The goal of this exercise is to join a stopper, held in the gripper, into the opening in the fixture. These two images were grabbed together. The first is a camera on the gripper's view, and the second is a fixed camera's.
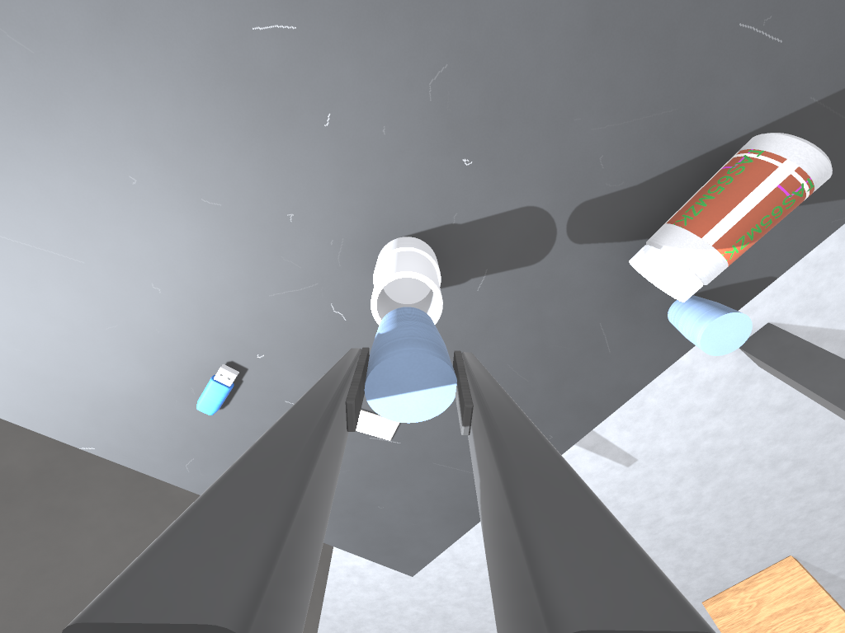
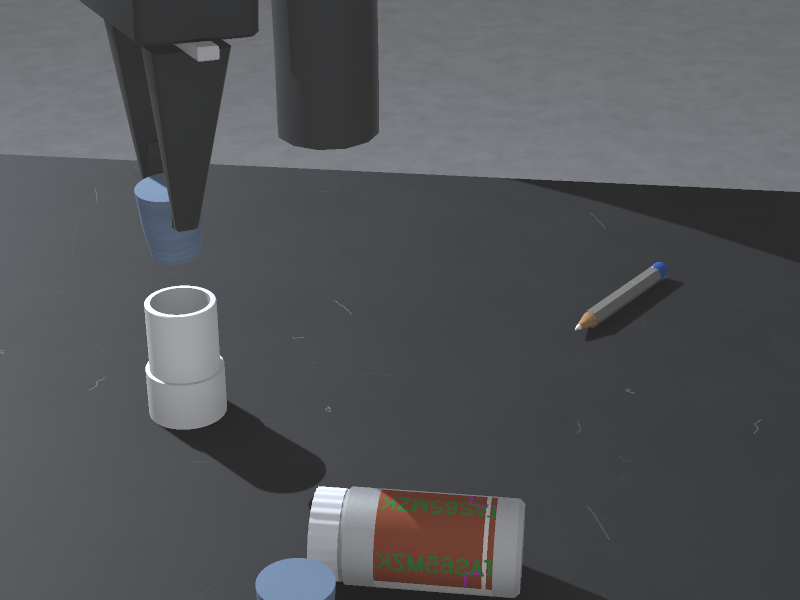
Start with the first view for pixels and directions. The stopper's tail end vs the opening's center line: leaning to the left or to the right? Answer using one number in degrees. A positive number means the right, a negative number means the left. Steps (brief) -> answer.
Leading end at (406, 331)
30 mm back along its center line: (410, 381)
If it were straight, that would be at (406, 375)
The difference has a component of 4.6 px to the right
At about 3.05 px/mm, that's 4.6 / 3.05 = 1.5 mm
Its tail end leans asin(1.5 / 30) = 3° that way, so its leading end points to the left
Answer: +3
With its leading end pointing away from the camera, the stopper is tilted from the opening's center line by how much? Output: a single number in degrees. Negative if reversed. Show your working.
If it were straight, the stopper would be seen about 28° from end-on
It's seen about 33° from end-on
Its tail end leans 33 - 28 = 5° further from the camera, so its leading end points nearer to the camera
Answer: -5
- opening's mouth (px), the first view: (406, 306)
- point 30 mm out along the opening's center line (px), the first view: (406, 337)
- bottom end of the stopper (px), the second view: (176, 252)
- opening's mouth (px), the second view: (180, 301)
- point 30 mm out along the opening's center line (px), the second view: (175, 243)
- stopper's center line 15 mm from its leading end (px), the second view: (172, 224)
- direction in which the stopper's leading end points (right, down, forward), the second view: [0.04, 0.85, 0.52]
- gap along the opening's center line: 25.4 mm
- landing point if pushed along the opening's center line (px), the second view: (180, 301)
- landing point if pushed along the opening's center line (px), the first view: (406, 306)
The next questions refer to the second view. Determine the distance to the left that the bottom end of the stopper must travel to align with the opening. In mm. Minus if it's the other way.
0.0
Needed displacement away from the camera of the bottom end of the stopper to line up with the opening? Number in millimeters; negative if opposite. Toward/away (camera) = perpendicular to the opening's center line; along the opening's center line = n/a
0.0
